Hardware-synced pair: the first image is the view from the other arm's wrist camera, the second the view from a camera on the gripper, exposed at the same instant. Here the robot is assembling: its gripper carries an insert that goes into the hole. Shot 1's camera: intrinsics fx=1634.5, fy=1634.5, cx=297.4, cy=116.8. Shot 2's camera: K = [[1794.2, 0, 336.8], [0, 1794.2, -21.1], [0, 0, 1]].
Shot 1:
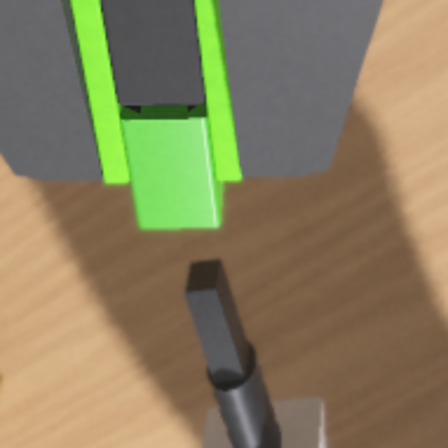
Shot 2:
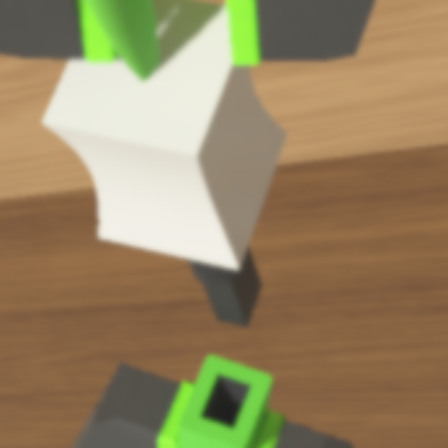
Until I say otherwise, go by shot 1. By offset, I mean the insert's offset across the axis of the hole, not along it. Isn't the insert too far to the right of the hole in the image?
Yes

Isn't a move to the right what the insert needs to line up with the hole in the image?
No

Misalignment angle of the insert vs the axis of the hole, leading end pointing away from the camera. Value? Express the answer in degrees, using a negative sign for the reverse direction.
9

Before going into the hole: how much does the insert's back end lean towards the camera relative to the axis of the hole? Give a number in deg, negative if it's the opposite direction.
9

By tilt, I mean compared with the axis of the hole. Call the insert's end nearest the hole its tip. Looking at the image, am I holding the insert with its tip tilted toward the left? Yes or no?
Yes

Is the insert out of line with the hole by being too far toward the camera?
No

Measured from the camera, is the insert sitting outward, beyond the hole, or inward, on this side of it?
Outward
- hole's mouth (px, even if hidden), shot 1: (182, 191)
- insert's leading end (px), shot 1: (202, 275)
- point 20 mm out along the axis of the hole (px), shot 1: (202, 334)
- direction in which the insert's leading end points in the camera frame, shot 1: [-0.21, -0.80, -0.56]
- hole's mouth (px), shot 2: (225, 401)
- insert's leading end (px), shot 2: (240, 303)
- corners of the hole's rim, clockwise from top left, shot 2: (217, 373), (252, 385), (234, 429), (198, 417)
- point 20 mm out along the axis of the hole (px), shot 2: (233, 305)
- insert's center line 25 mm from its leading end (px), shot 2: (193, 182)
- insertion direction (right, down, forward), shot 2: [-0.08, 0.63, 0.77]
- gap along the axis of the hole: 15 mm
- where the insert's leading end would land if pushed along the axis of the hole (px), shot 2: (234, 374)
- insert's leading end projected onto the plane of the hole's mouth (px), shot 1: (187, 166)

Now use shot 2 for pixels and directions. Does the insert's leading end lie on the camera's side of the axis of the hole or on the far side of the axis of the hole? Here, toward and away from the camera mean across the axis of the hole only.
far side
